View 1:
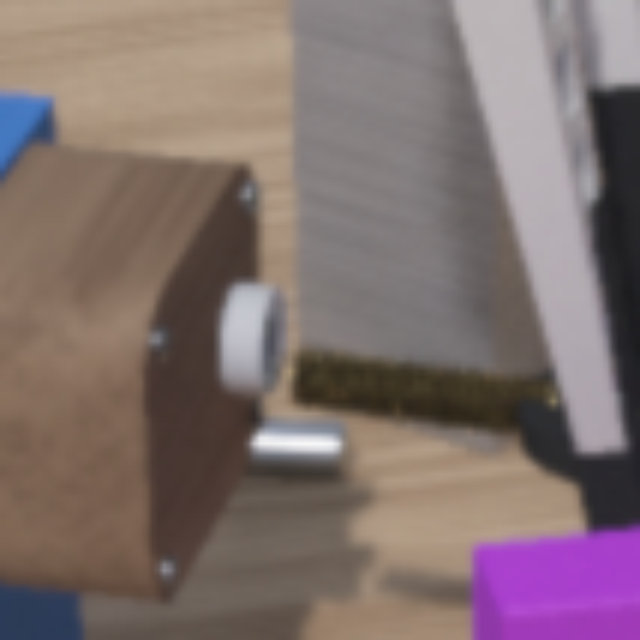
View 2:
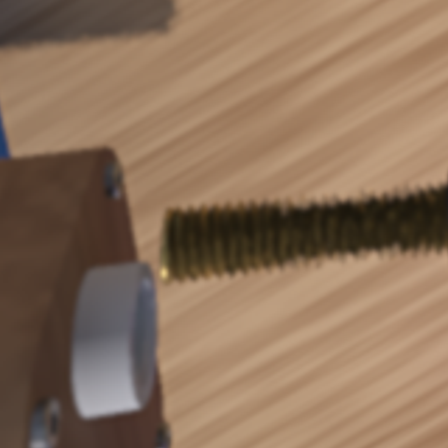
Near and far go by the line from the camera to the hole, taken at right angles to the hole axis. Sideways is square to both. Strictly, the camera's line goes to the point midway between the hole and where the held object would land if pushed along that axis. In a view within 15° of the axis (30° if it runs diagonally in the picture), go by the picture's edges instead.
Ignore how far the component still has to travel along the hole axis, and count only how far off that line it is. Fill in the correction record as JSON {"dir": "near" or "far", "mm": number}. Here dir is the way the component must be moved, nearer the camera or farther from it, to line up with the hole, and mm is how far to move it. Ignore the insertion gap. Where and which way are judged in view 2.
{"dir": "near", "mm": 2}
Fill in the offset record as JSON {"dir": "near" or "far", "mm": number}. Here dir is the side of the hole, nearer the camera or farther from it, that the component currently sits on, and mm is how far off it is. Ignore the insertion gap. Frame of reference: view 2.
{"dir": "far", "mm": 2}
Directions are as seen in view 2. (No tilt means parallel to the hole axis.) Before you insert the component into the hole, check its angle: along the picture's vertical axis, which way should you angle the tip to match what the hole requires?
Down
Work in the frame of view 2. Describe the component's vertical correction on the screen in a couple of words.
Move it down
